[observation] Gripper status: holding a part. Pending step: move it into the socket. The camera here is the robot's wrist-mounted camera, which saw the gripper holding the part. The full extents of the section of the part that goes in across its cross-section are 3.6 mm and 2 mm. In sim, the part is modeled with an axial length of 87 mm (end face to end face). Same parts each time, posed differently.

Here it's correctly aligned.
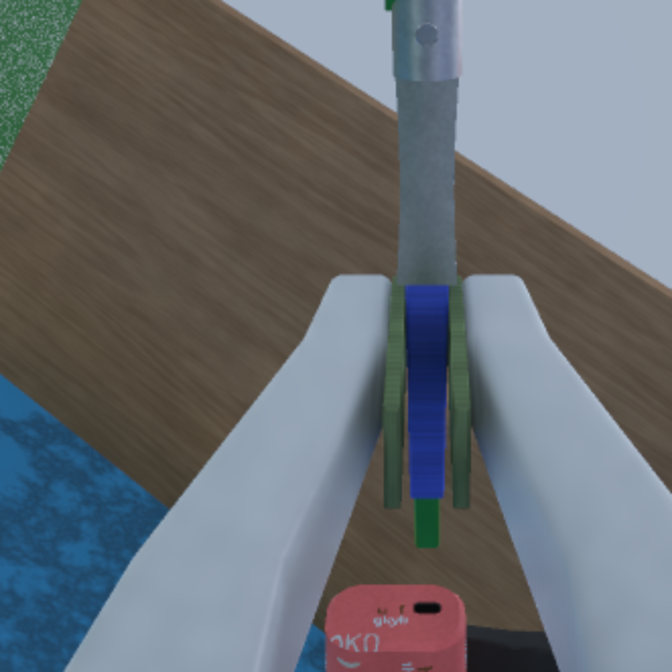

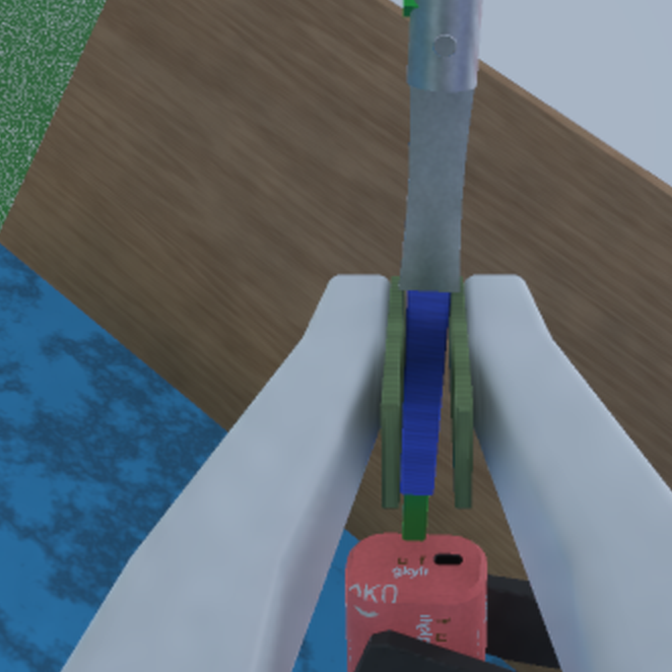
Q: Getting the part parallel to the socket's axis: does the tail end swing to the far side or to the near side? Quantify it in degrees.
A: 0°
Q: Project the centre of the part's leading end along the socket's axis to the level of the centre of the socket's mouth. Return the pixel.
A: (413, 548)

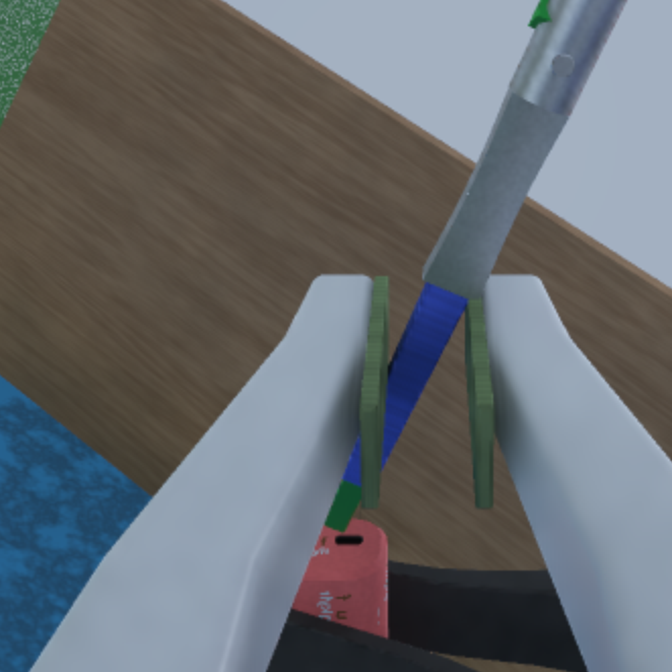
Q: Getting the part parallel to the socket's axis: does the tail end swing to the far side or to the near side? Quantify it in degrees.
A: Far side, 3°
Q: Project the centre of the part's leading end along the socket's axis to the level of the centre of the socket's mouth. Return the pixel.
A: (334, 551)

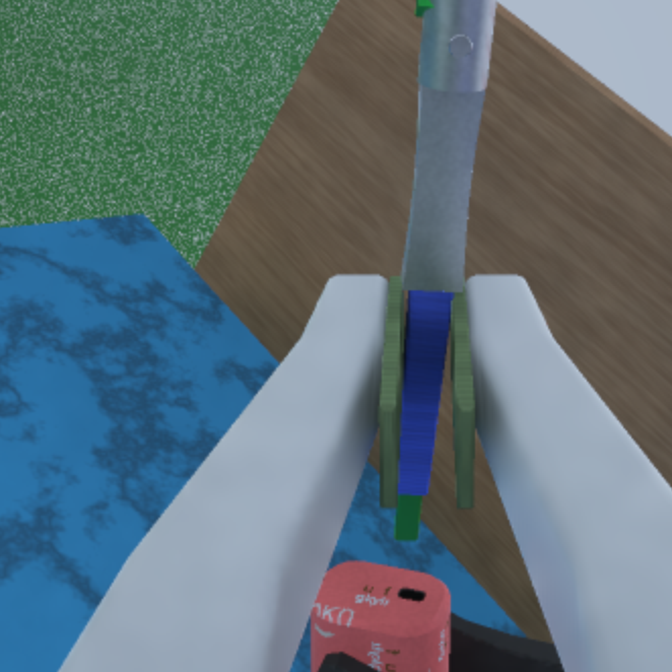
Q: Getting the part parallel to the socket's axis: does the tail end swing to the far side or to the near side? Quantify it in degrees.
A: Far side, 3°
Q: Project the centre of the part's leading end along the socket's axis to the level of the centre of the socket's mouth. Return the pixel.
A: (404, 599)

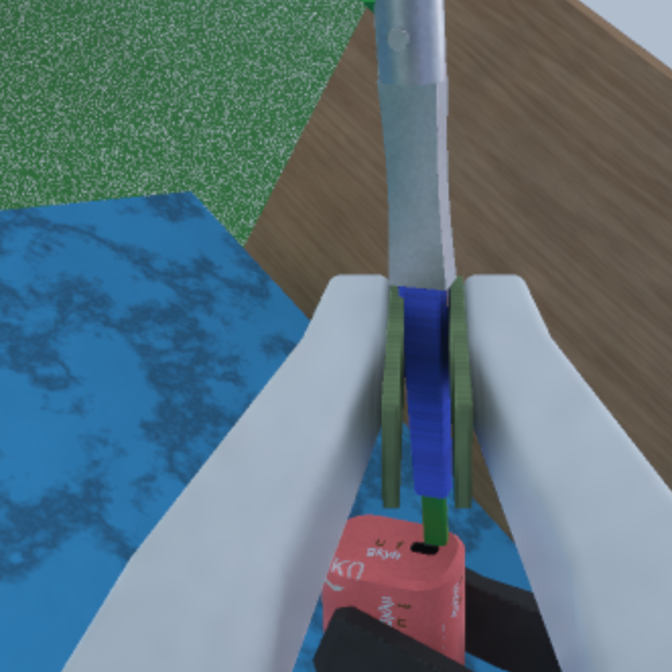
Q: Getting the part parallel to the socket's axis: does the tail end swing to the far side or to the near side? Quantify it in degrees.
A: 0°
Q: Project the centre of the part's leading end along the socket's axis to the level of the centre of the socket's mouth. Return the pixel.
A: (436, 545)

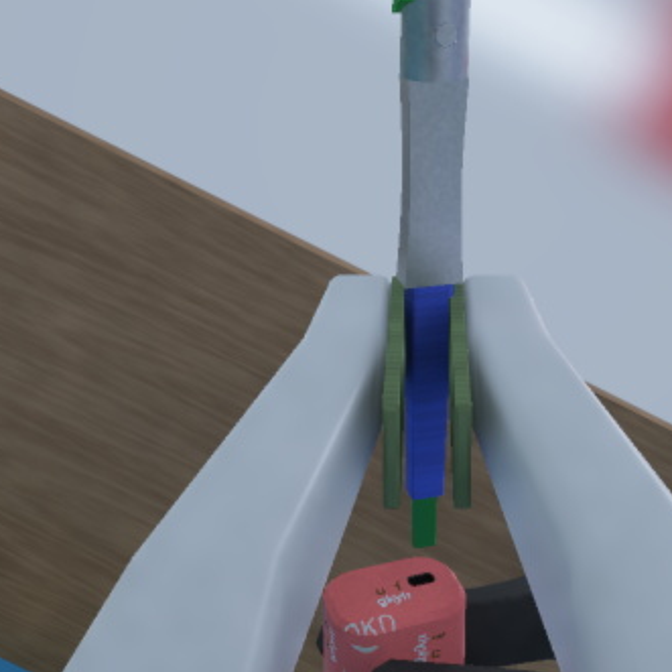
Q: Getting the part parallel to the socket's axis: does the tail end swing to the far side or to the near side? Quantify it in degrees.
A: 0°
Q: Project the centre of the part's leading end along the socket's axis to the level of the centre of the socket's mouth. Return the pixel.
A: (422, 593)

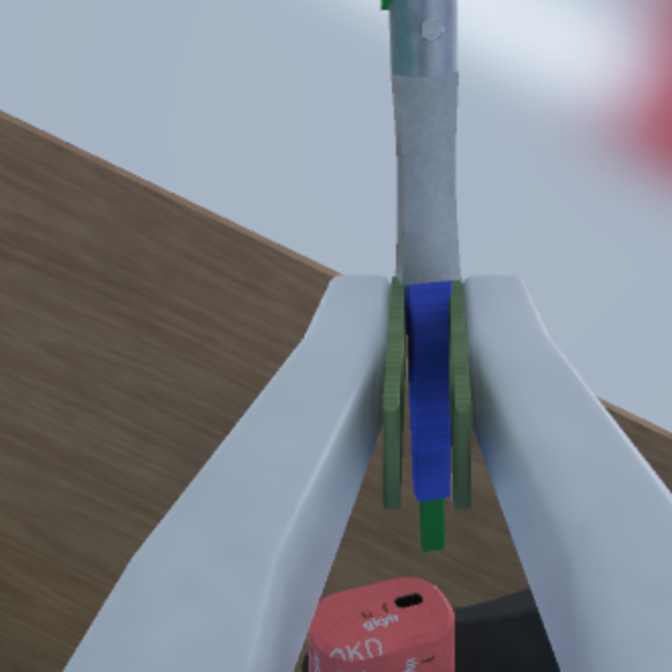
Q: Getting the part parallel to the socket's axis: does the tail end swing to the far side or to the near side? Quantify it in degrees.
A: Near side, 2°
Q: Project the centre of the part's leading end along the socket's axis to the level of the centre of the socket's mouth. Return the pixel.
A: (432, 594)

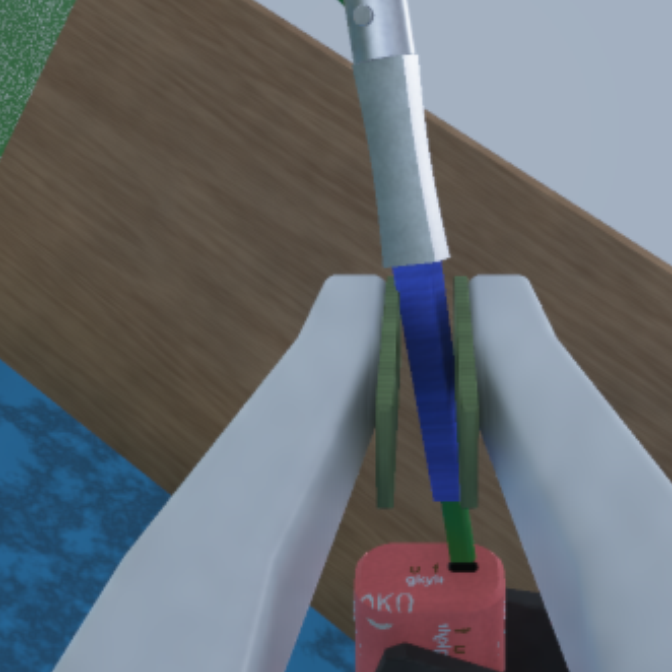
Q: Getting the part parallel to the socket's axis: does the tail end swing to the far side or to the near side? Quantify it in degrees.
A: Near side, 16°
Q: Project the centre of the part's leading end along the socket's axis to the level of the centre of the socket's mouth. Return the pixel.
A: (463, 566)
